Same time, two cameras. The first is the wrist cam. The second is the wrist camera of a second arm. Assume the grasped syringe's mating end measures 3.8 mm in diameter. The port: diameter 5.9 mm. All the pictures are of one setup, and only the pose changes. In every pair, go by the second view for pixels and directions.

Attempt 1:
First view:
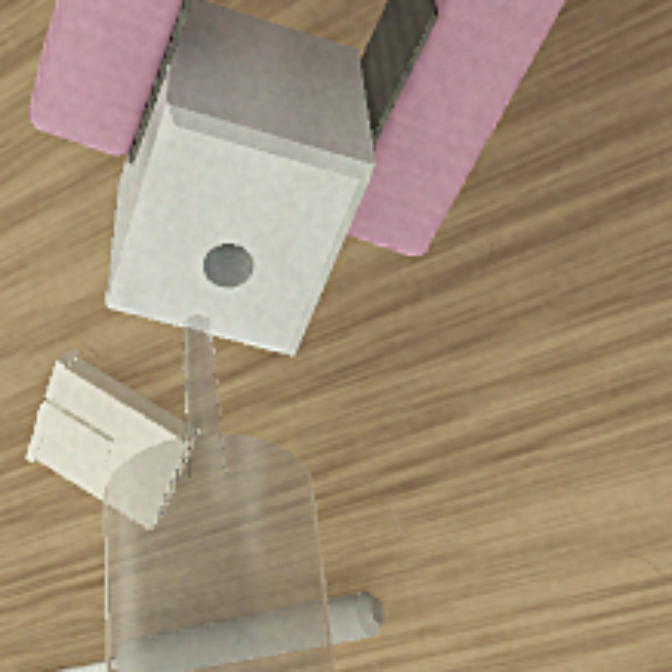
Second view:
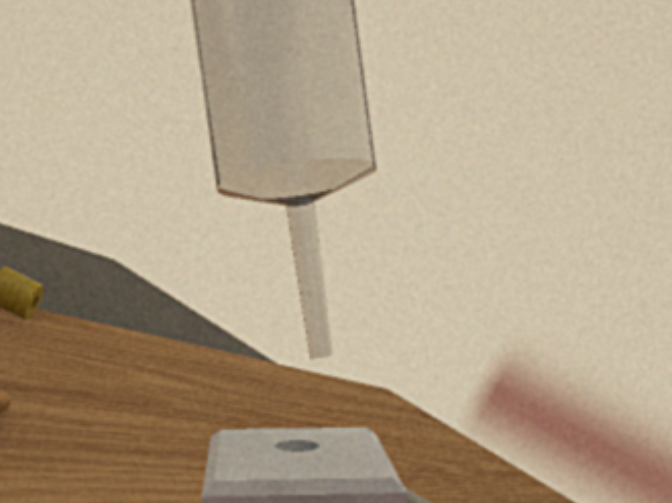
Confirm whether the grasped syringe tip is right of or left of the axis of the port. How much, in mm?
right, 3 mm
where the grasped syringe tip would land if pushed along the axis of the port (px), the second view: (321, 443)
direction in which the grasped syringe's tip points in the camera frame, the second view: [0.14, 0.99, 0.05]

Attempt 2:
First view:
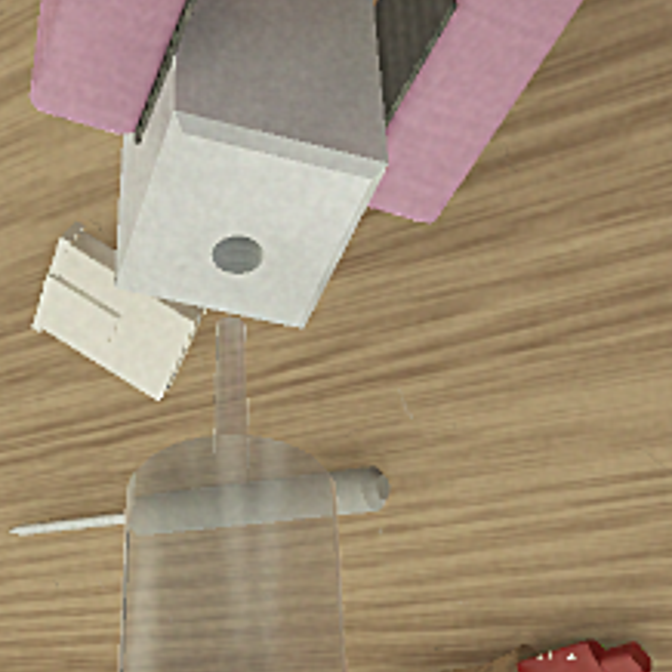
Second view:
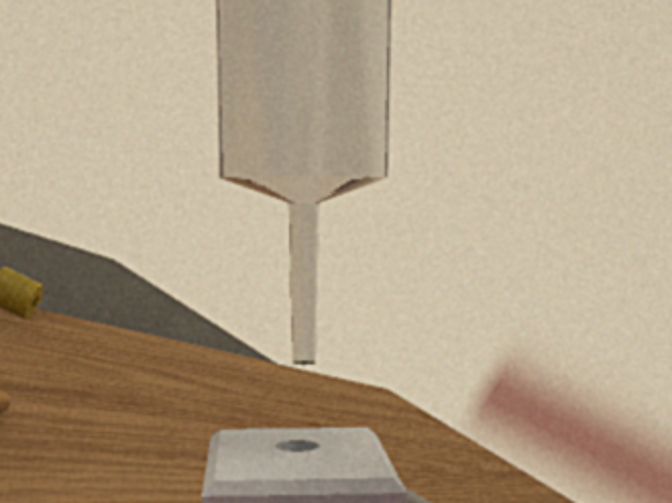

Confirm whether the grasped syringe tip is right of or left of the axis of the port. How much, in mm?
right, 1 mm
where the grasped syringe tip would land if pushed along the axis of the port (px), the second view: (303, 445)
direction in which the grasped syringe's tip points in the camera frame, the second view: [0.00, 0.97, 0.23]

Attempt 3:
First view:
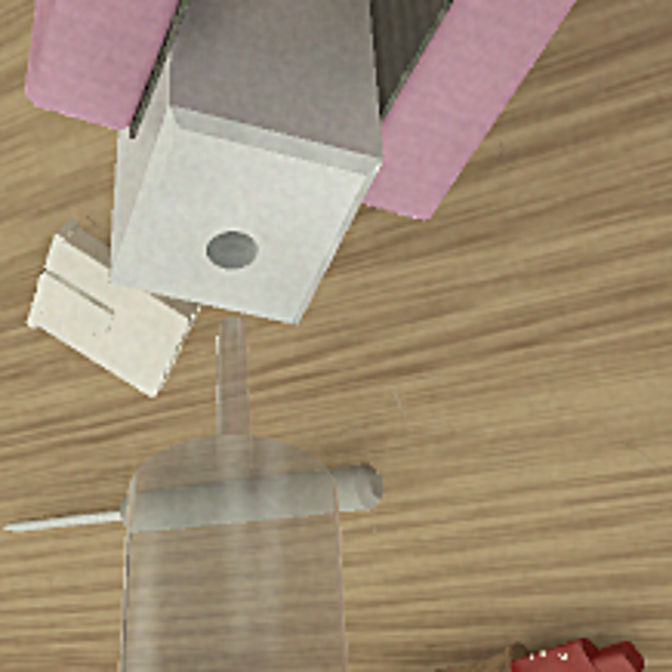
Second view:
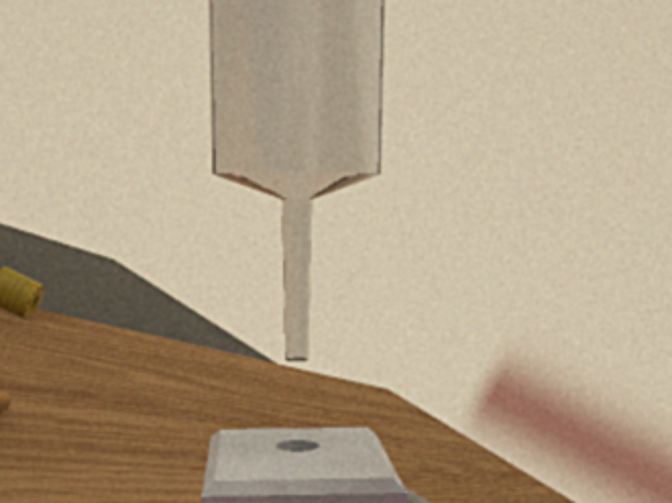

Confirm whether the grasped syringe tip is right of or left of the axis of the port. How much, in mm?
0 mm
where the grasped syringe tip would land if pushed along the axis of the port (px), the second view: (297, 445)
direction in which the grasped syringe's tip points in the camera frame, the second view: [0.00, 0.97, 0.23]

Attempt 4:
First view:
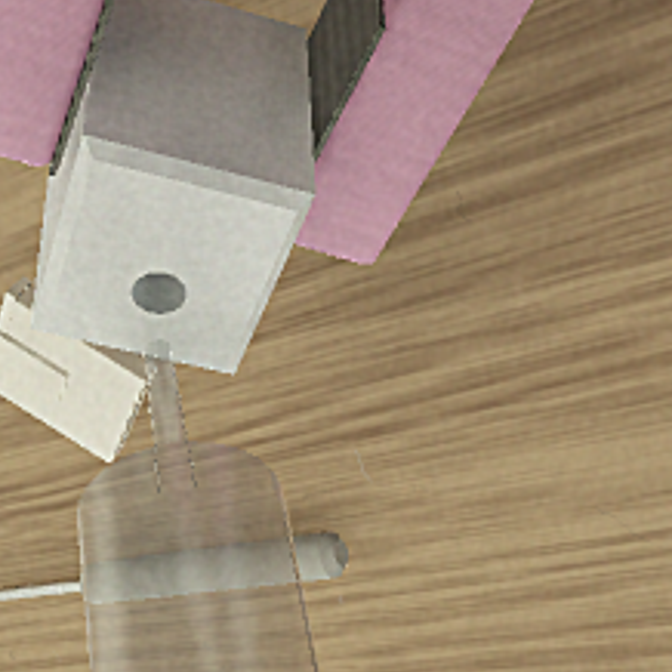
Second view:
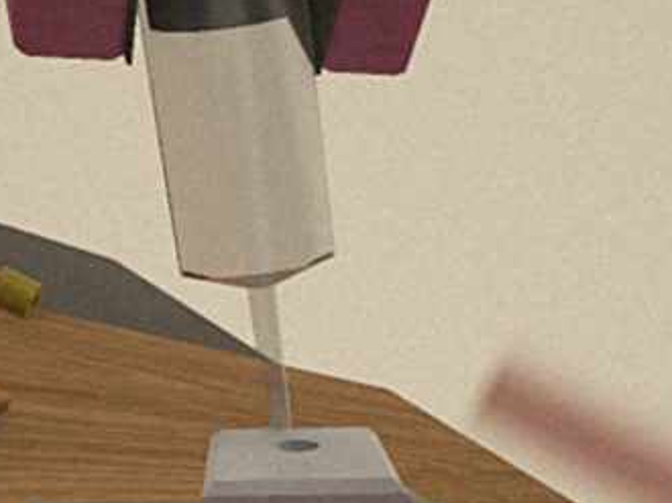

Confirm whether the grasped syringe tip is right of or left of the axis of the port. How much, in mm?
left, 2 mm
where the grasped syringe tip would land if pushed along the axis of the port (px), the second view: (280, 431)
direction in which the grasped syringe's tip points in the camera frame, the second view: [0.12, 0.95, 0.28]

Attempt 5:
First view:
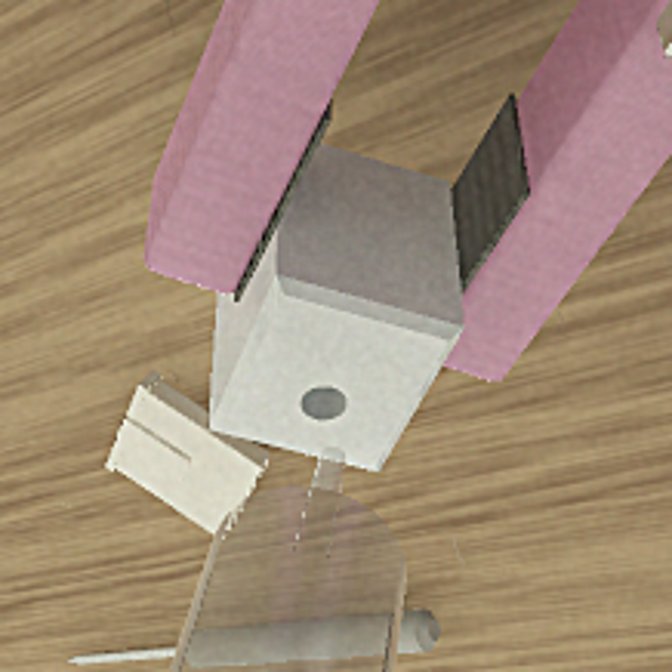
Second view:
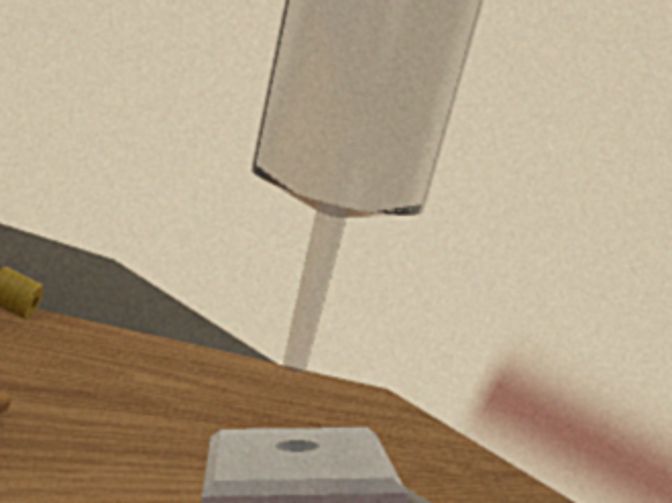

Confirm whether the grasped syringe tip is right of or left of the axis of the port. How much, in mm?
0 mm
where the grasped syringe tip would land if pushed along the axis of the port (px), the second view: (294, 449)
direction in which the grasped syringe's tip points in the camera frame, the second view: [-0.22, 0.89, 0.40]

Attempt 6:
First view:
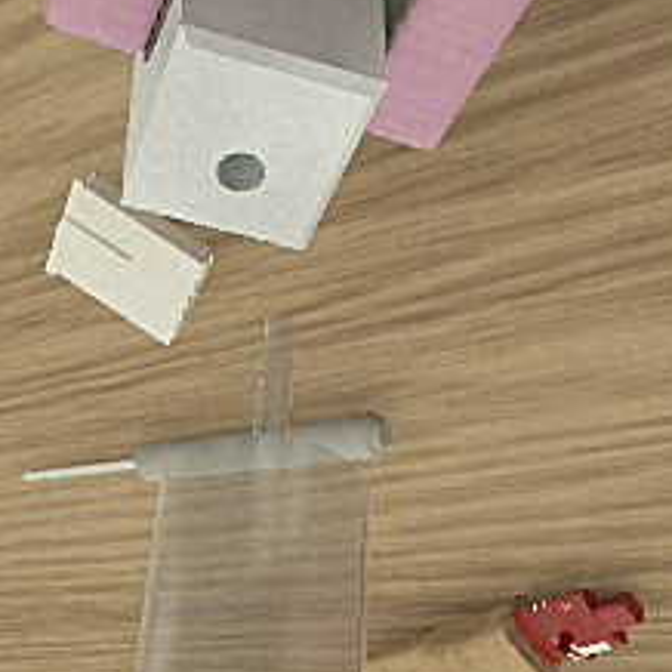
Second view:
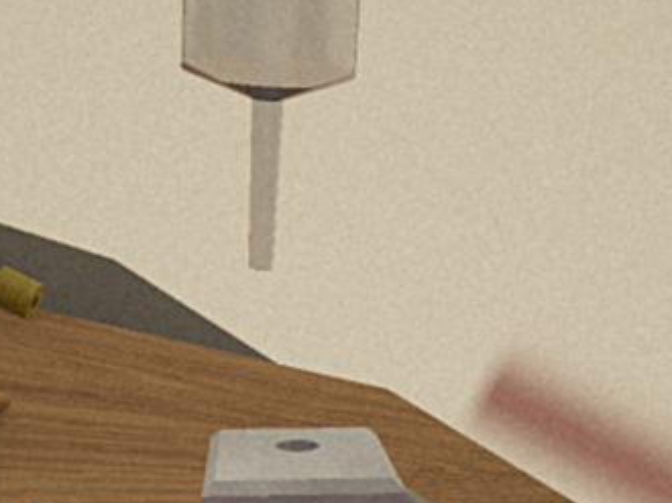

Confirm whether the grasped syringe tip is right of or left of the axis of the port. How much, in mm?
left, 5 mm
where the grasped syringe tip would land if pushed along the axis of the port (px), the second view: (262, 449)
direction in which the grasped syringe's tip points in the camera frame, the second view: [-0.05, 0.98, 0.20]
